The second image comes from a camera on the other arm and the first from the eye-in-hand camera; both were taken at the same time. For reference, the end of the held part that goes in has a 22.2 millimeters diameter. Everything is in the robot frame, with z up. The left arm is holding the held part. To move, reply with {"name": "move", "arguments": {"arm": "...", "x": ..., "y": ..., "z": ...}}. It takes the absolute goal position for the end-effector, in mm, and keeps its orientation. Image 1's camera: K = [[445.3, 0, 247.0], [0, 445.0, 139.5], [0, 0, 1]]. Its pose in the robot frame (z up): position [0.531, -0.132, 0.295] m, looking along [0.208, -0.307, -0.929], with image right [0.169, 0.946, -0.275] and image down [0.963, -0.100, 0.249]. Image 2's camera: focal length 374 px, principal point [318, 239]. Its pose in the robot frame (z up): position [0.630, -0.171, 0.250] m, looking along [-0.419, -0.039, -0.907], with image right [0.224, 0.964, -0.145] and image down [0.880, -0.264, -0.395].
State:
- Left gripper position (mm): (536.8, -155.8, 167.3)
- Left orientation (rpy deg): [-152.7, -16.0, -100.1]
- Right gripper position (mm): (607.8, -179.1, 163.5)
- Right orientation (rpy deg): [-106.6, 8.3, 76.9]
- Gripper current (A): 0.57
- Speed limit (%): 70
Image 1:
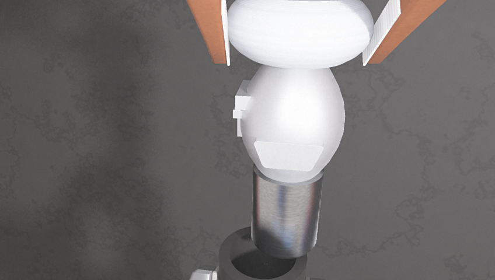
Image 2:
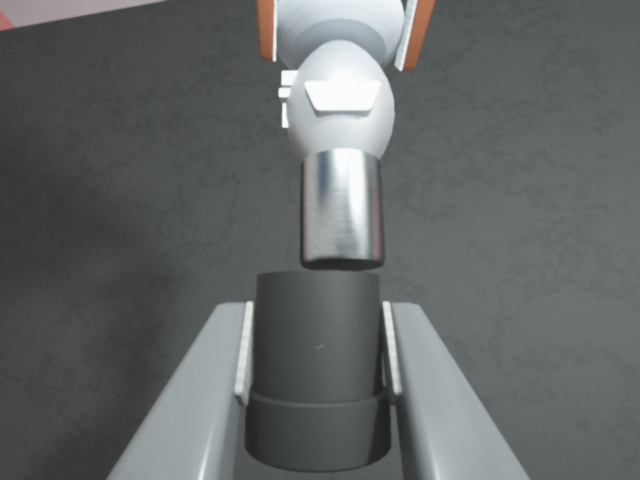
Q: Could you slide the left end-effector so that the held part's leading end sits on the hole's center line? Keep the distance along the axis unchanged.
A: {"name": "move", "arguments": {"arm": "left", "x": 536.7, "y": -161.4, "z": 173.4}}
